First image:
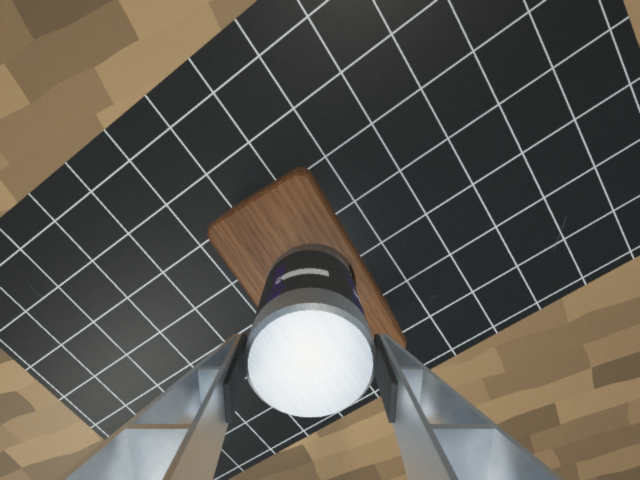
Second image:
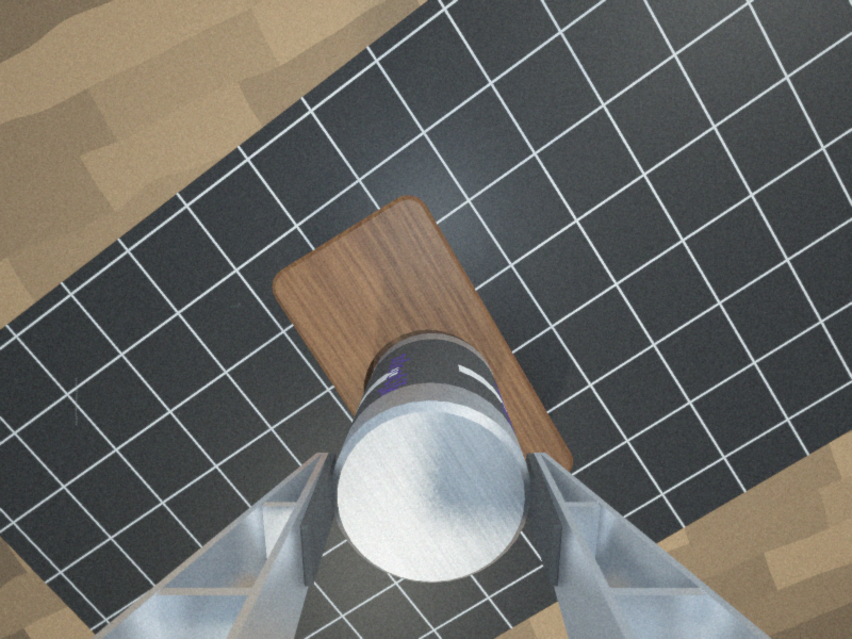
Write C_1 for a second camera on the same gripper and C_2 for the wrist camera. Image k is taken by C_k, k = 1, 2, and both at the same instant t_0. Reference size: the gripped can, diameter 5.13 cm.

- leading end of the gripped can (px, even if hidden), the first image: (309, 284)
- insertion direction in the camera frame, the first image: [0.00, -0.30, 0.95]
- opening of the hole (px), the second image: (428, 393)
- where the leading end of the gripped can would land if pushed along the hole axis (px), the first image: (309, 284)
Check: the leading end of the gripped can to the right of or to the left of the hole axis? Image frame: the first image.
left
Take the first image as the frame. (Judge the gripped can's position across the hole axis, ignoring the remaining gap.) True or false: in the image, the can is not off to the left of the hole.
False
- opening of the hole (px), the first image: (312, 285)
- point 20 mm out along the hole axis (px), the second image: (427, 411)
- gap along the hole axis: 0 mm
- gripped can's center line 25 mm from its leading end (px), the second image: (431, 418)
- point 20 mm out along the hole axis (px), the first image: (312, 299)
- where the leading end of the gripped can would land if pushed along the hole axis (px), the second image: (432, 393)
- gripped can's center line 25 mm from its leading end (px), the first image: (309, 303)
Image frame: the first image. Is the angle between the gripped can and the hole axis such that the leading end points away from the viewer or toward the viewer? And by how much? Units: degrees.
1° away
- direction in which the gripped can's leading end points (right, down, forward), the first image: [-0.01, -0.29, 0.96]
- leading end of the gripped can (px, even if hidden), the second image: (432, 393)
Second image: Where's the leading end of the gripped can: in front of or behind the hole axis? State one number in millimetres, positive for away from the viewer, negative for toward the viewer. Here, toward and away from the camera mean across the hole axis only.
0
